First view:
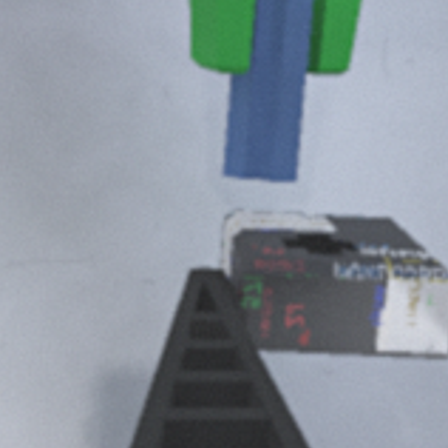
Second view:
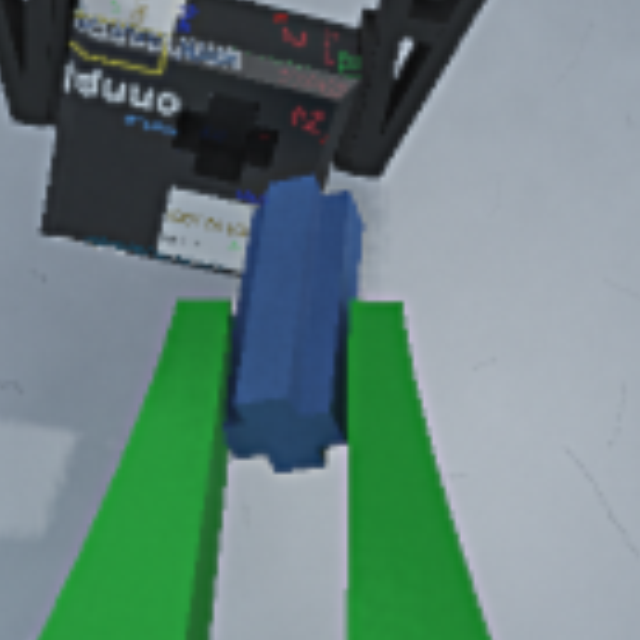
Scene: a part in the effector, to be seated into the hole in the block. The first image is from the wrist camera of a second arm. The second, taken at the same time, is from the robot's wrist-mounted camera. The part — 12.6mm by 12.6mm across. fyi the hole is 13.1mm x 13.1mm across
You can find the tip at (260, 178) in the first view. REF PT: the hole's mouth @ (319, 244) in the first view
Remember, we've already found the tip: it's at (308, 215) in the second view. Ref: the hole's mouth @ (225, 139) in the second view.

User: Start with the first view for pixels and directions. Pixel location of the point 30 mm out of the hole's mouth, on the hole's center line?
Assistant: (335, 76)
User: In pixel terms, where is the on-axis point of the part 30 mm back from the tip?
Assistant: (274, 6)
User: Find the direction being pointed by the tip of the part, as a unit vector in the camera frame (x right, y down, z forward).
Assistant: [-0.07, 0.99, 0.10]
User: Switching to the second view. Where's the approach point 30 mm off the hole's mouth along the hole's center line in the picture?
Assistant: (202, 290)
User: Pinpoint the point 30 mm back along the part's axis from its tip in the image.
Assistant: (284, 409)
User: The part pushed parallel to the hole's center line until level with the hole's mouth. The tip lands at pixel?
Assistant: (311, 163)
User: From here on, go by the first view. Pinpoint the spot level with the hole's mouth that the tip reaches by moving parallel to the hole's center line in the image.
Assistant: (254, 240)
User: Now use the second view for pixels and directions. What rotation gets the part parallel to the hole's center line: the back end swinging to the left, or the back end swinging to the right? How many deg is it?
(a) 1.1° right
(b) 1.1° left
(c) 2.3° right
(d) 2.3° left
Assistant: c
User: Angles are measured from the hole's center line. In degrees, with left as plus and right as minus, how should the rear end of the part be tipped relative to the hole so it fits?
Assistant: -2.3°
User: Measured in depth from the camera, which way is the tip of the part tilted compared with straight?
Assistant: Toward the camera
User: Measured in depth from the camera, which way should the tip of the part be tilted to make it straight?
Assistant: Away from the camera
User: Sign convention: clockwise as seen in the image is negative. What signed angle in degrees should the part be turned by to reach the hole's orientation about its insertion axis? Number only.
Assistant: -33.1
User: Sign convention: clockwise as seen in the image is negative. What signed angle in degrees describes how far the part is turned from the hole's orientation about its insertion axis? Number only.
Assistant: 33.1
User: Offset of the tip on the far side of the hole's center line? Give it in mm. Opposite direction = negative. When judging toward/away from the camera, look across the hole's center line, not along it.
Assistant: 2
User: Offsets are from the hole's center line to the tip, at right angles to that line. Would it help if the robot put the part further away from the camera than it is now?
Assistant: No
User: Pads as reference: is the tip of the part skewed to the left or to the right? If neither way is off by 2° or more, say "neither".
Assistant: right
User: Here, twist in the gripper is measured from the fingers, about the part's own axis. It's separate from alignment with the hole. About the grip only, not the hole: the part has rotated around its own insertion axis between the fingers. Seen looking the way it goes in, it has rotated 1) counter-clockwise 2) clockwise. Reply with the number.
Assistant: 1
